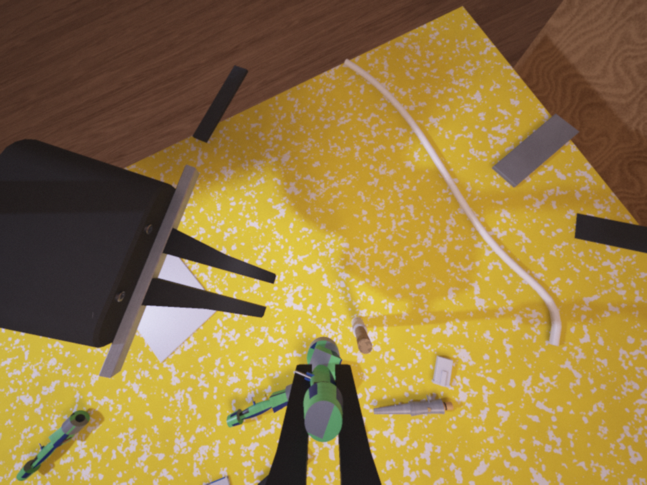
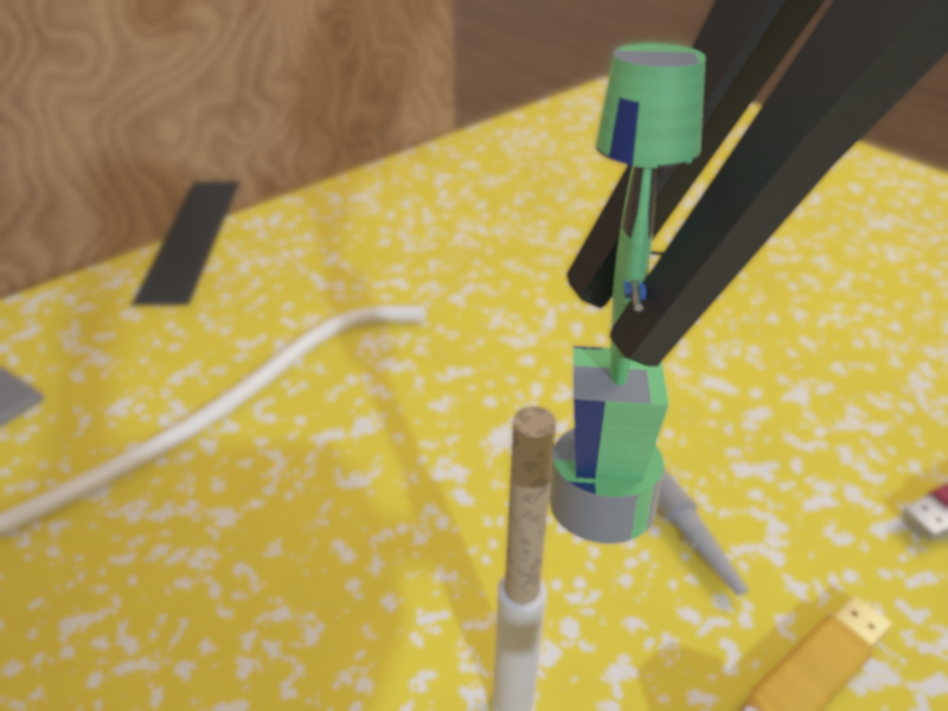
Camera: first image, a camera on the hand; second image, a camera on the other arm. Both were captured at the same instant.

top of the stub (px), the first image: [365, 346]
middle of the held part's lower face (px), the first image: [323, 352]
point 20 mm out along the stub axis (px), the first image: [368, 355]
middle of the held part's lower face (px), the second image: [601, 505]
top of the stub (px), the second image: [534, 421]
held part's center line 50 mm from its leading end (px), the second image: [637, 221]
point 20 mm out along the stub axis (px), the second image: [541, 336]
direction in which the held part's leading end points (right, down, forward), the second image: [0.00, 0.82, 0.57]
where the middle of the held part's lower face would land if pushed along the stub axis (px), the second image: [600, 513]
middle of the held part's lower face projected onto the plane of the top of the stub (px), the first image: [323, 351]

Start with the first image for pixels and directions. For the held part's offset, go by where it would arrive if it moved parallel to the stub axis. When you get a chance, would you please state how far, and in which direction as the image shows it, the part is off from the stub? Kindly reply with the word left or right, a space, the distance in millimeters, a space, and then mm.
left 23.0 mm

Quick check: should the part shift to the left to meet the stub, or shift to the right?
It should shift to the right.

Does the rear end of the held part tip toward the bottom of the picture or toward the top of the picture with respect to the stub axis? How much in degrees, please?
down, 1.3°

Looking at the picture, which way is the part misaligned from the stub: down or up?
Down

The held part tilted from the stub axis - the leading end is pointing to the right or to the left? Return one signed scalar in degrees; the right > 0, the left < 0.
-5.4

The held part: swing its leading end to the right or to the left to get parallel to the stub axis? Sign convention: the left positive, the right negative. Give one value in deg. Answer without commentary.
-5.4
